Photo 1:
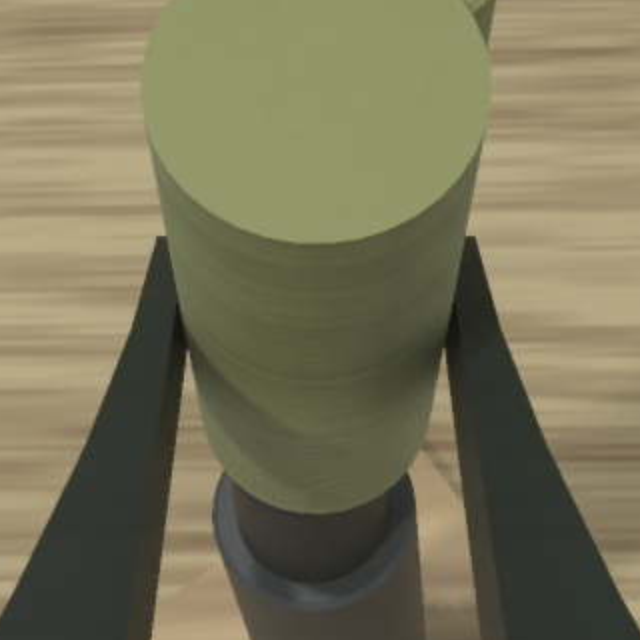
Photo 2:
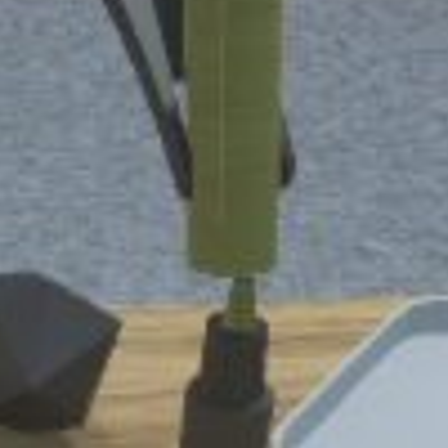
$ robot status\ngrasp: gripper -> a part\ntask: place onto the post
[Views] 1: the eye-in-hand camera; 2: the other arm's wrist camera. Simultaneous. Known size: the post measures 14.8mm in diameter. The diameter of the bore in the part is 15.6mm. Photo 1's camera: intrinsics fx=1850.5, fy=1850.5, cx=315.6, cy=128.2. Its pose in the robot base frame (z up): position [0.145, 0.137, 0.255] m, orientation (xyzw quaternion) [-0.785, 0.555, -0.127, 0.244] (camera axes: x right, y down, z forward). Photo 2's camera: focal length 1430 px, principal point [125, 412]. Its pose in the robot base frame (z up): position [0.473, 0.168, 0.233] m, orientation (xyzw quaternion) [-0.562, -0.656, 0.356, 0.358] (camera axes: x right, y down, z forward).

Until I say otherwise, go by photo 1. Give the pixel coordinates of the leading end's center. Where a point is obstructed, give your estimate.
[316, 400]
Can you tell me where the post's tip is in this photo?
[290, 396]
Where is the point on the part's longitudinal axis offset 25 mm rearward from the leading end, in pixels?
[316, 293]
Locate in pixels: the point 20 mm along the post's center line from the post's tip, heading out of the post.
[267, 288]
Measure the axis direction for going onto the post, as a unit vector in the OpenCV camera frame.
[0.07, 0.52, 0.85]
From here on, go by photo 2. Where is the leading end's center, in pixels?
[232, 264]
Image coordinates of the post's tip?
[243, 278]
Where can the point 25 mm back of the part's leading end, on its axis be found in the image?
[232, 144]
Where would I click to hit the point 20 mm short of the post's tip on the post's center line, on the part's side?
[254, 187]
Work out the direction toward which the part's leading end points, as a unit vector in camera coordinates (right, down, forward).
[0.03, 0.91, 0.41]
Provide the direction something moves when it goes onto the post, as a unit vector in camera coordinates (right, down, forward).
[-0.07, 0.87, 0.49]
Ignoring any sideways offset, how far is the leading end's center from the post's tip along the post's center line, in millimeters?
2.6 mm
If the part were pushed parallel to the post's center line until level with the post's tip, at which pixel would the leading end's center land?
[230, 275]
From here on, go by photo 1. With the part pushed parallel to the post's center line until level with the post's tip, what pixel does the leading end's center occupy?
[318, 413]
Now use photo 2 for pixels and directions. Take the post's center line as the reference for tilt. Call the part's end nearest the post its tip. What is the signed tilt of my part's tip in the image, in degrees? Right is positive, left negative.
6°
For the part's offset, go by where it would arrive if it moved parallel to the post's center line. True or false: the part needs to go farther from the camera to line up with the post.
False
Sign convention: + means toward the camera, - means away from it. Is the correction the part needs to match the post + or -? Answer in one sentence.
The correction is +.
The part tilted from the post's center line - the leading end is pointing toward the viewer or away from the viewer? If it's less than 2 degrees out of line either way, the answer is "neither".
toward
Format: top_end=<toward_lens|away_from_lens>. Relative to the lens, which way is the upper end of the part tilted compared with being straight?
top_end=away_from_lens
